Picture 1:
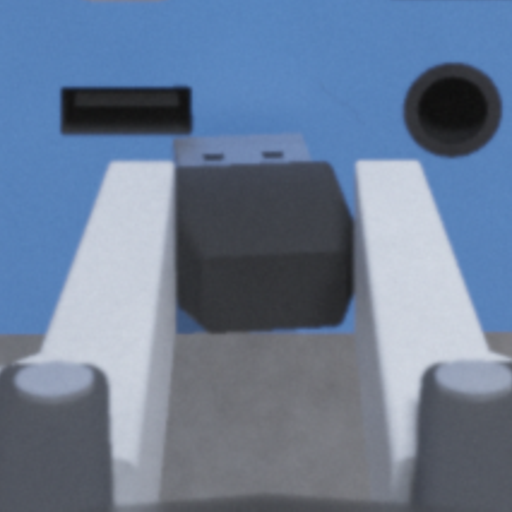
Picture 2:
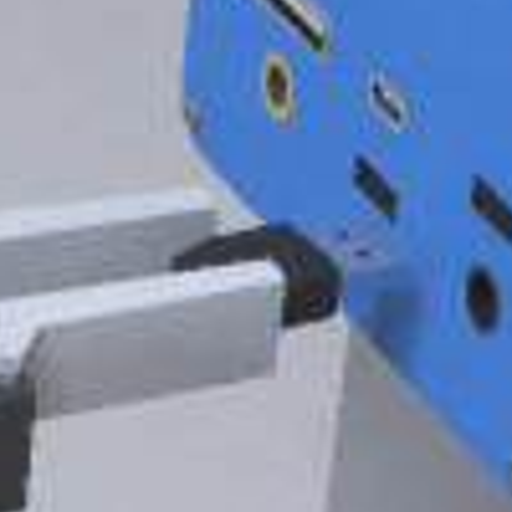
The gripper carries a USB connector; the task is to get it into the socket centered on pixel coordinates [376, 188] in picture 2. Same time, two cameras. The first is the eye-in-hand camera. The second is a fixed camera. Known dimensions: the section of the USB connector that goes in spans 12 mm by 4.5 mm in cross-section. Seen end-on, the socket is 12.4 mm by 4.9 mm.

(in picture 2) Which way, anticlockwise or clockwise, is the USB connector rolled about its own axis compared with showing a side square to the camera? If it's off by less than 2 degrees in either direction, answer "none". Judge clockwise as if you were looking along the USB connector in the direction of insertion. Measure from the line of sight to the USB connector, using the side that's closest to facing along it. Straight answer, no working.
Clockwise
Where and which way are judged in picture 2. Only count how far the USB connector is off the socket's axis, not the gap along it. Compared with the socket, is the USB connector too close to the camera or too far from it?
Too close
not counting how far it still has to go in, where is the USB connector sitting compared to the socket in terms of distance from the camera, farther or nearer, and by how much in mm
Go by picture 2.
nearer, 6.8 mm
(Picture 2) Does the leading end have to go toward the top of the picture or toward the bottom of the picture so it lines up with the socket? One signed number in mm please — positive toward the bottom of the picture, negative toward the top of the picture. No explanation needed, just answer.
-8.5
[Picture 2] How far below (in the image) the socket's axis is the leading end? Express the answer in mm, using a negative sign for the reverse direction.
8.5
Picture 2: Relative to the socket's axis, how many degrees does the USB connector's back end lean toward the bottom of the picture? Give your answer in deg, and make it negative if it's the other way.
3
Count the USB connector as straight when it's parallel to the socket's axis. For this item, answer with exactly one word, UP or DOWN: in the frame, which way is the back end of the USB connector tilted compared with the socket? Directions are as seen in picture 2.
DOWN
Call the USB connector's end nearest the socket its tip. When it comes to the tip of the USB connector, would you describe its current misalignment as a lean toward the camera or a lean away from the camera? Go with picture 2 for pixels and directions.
Away
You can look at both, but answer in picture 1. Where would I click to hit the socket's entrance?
[126, 111]
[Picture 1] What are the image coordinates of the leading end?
[237, 158]
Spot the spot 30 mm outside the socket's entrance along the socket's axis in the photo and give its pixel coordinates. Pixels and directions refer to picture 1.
[101, 233]
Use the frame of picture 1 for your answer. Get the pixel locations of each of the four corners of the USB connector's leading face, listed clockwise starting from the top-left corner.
[172, 137], [302, 132], [302, 178], [172, 184]
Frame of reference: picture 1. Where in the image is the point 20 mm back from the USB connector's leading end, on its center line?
[260, 241]
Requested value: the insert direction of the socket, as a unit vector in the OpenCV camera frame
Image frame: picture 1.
[-0.02, -0.17, 0.98]
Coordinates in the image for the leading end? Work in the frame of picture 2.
[387, 251]
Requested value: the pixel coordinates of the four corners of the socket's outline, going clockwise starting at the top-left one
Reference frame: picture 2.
[357, 151], [399, 194], [395, 226], [353, 182]
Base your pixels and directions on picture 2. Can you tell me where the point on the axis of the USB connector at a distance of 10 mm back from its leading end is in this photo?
[324, 265]
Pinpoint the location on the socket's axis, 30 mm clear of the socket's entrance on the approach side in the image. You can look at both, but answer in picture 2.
[173, 218]
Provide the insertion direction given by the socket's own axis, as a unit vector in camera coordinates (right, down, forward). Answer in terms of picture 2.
[0.94, -0.14, 0.32]
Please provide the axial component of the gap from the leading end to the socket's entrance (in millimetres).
3.1
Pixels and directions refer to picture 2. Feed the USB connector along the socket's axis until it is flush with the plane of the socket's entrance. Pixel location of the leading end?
[408, 248]
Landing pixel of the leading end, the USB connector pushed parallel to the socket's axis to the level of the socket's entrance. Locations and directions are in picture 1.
[237, 146]
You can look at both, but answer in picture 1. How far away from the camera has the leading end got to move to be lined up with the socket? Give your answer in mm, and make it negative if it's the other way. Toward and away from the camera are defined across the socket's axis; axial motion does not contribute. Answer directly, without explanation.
-2.3
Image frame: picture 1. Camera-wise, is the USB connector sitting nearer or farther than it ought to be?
farther
